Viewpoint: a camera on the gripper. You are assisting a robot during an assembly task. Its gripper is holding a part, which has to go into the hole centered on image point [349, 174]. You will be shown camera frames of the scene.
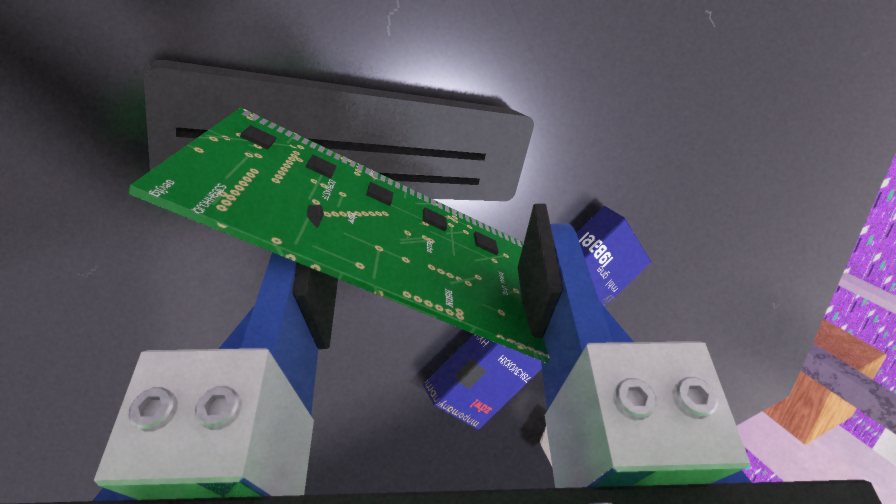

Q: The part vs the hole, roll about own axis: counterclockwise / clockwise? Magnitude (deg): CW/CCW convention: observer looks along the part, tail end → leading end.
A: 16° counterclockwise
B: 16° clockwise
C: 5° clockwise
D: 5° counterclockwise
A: B

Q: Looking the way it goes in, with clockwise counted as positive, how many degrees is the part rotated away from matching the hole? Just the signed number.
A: +16

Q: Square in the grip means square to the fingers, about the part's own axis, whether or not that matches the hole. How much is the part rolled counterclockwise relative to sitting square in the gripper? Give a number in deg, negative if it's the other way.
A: -28

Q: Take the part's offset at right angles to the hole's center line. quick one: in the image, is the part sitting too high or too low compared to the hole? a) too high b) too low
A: a

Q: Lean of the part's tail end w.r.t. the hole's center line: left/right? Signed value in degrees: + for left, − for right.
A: 22

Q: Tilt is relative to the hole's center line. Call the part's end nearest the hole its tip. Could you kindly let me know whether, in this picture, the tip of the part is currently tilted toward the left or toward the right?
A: The tip is tilted toward the right.

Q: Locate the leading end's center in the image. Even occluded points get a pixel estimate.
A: (406, 189)

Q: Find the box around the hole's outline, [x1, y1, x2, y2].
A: [183, 161, 476, 185]

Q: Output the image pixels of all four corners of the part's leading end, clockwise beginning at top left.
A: (249, 111), (540, 250), (537, 254), (247, 117)

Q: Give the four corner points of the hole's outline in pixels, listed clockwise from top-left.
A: (183, 161), (476, 178), (474, 185), (183, 170)

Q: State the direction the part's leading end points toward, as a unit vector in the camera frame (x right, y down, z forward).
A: [-0.04, -0.50, 0.87]

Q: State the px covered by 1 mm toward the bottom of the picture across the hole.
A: 3.3

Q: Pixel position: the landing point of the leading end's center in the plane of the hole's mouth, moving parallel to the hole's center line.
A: (380, 161)

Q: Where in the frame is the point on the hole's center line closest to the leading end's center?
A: (371, 204)
